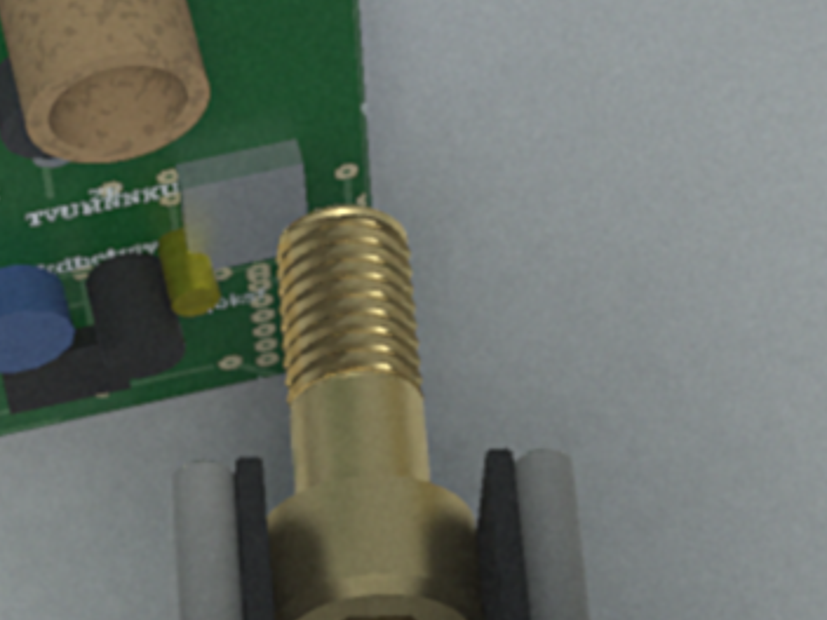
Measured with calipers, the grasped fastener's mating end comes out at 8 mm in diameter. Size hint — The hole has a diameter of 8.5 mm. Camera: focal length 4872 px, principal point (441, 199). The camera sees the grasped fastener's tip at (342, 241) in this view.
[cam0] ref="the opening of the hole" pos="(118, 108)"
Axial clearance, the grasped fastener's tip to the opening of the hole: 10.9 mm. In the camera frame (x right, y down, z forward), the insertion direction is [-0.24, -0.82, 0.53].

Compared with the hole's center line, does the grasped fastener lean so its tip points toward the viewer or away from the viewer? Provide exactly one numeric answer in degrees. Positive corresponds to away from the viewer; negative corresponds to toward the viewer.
4
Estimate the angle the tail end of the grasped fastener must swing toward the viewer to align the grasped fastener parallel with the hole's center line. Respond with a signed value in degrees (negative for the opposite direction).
-4
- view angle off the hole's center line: 56°
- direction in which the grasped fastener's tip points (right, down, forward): [-0.08, -0.80, 0.59]
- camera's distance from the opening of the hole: 29.1 cm
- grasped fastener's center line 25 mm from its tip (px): (372, 601)
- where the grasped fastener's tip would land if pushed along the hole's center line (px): (301, 94)
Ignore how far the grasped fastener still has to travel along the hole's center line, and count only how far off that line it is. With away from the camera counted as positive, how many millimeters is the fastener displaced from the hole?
3.6 mm
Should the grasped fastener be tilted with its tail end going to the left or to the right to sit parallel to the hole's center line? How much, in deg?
right, 9°
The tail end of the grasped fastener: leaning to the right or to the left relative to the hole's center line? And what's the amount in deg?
left, 9°
